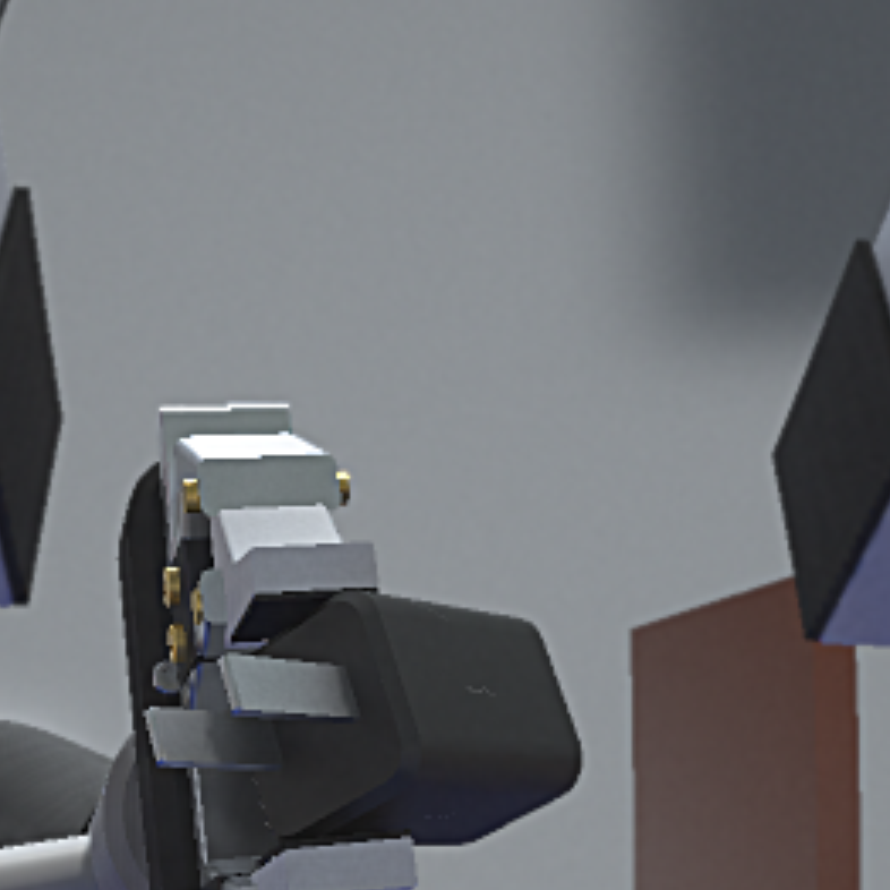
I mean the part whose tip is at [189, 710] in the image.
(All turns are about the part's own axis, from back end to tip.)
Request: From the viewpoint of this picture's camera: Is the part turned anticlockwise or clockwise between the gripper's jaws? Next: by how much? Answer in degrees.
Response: Anticlockwise, 13.0 deg

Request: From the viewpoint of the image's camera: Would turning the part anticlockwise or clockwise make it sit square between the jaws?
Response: Clockwise

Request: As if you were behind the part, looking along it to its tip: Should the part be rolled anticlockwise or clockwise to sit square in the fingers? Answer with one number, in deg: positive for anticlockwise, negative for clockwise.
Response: +13.0

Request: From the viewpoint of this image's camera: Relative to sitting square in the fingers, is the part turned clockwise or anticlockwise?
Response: Anticlockwise
